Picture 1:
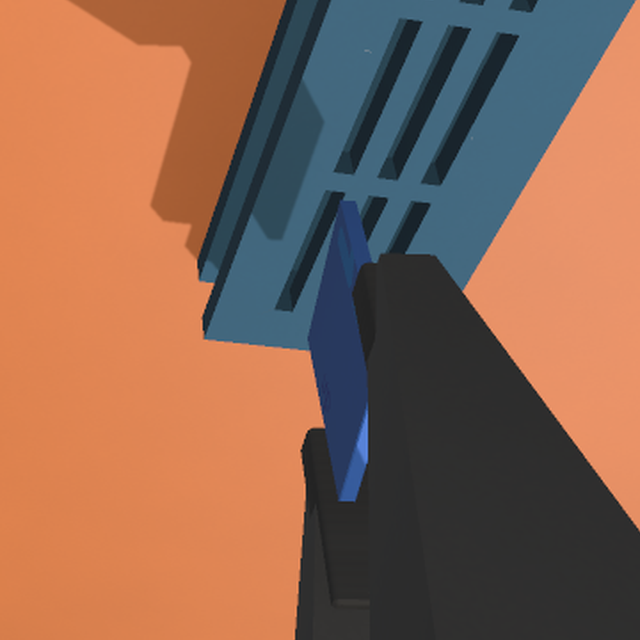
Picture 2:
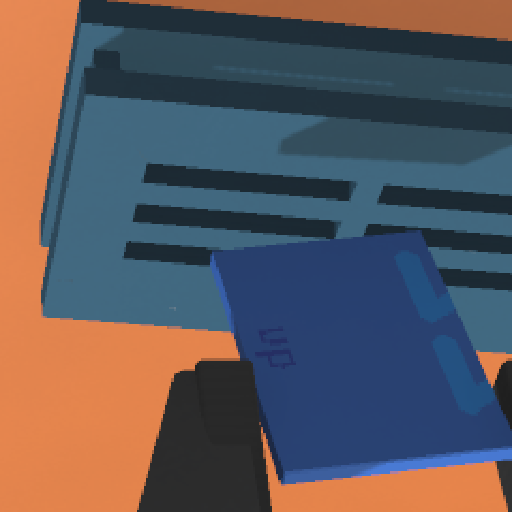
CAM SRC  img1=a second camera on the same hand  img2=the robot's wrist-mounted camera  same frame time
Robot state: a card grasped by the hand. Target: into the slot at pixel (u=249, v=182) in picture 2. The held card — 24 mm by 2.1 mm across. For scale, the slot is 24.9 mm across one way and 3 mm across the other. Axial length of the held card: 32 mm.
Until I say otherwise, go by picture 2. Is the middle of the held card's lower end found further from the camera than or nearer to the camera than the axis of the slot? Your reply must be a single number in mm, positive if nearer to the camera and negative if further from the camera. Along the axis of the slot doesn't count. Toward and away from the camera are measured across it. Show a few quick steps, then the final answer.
Picture 2: leading end at (314, 246), slot at (249, 182)
Picture 1: leading end at (330, 272), slot at (308, 254)
Let g be the gap along the axis, d the offset away from picture 2's camera, and s the offset to the right in picture 2
s ≈ 6.1 mm
In picture 2 it looks 8.3 mm out along the axis: 0.68 g + 0.73 d - 0.02 s = 8.3
In picture 1 it looks 2.6 mm across the axis (right is positive): 1.0 d + 0.05 s = 2.6
Solving: g = 9.9 mm, d = 2.3 mm
=> -2.3
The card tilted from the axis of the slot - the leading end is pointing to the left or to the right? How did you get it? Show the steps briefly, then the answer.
Leading end at (314, 246)
30 mm back along its center line: (394, 451)
If it were straight, that would be at (352, 456)
The difference has a component of 42.5 px to the right
At about 10.24 px/mm, that's 42.5 / 10.24 = 4.2 mm
Its rear end leans asin(4.2 / 30) = 8° that way, so its leading end points to the left
=> Left
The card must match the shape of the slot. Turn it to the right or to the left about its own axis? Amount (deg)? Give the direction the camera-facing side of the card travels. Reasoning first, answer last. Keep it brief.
Across its leading end, its midline runs from (210, 256) to (417, 236)
Matched to the slot, that would run from (212, 247) to (414, 245)
So it's rolled about 7° to the left
=> Right, 7°
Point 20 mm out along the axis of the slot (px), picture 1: (325, 357)
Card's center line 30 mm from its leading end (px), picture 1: (364, 424)
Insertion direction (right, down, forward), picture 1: [0.00, -0.79, 0.62]
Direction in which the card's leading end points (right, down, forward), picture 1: [0.01, -0.70, 0.72]
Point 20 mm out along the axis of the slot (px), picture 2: (267, 307)
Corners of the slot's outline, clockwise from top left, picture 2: (146, 163), (357, 182), (349, 201), (141, 182)
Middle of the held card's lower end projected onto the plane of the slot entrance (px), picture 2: (304, 186)
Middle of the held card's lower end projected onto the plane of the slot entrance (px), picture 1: (321, 222)
